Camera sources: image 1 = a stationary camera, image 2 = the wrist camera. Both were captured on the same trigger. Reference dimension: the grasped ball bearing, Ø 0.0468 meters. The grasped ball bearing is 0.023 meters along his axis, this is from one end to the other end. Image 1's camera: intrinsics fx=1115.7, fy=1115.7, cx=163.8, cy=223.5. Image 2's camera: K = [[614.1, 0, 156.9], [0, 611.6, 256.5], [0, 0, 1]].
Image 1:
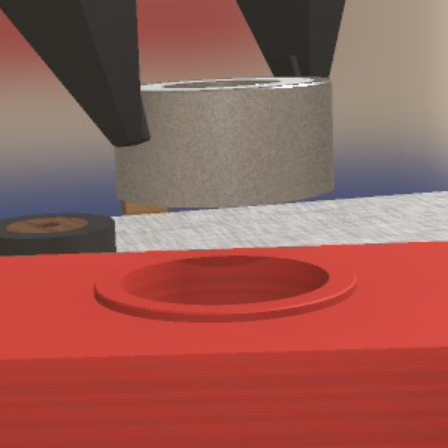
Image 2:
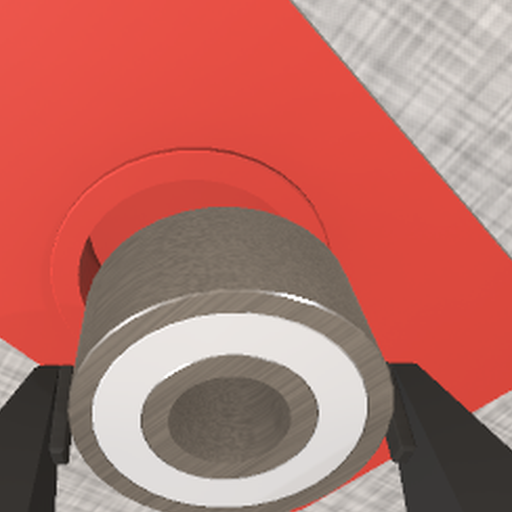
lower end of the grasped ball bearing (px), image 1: (224, 189)
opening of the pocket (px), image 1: (223, 278)
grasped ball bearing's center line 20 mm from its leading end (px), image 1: (221, 96)
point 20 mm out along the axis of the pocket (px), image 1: (220, 190)
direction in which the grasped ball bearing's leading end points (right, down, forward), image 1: [0.05, 0.98, 0.17]
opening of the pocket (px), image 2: (190, 282)
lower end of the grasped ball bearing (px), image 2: (217, 324)
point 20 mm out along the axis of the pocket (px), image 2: (194, 343)
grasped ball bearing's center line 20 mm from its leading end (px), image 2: (227, 408)
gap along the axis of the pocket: 21.1 mm
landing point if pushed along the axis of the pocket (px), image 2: (210, 261)
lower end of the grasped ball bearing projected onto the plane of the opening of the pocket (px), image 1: (228, 284)
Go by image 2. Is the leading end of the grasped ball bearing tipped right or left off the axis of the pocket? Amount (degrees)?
0 degrees
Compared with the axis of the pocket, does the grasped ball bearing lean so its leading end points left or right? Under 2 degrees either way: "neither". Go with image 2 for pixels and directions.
neither
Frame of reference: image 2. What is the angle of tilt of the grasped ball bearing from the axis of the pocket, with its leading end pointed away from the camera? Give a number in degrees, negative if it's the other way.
-1
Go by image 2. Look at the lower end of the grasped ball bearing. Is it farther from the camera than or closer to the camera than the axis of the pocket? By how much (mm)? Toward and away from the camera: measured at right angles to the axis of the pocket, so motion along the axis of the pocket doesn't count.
closer, 4.7 mm
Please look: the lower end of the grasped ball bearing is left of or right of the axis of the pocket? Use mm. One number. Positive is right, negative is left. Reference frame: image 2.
4.4
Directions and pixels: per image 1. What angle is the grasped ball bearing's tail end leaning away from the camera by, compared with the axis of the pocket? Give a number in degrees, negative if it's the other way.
1
